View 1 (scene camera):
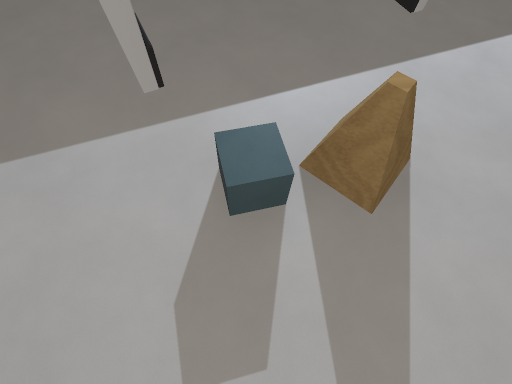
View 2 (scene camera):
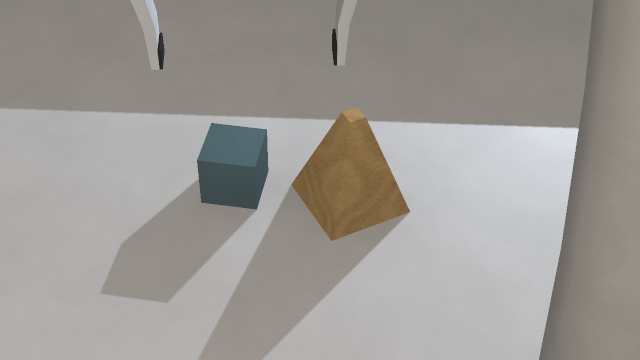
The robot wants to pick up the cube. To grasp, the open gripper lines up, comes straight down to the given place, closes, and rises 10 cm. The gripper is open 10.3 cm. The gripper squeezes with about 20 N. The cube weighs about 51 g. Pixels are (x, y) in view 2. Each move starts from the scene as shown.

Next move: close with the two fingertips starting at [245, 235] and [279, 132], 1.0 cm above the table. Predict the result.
It's held firmly, and lifts cleanly.

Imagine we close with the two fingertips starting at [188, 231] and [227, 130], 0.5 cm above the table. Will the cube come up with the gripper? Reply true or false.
true

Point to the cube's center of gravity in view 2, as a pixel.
[234, 166]

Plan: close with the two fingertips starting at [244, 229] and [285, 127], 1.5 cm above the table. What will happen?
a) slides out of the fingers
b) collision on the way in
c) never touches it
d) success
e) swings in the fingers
d

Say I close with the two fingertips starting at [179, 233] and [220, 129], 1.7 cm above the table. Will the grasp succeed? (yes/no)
yes

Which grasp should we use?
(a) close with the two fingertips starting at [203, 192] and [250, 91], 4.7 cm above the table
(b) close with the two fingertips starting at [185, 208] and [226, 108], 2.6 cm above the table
(b)

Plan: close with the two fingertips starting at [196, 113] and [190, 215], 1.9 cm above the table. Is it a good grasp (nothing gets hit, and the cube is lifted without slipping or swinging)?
No.

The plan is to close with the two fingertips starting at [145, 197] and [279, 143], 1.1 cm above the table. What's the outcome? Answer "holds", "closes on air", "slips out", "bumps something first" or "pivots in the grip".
slips out

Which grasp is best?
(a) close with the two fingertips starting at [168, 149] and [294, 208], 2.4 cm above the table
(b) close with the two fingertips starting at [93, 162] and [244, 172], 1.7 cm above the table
(a)
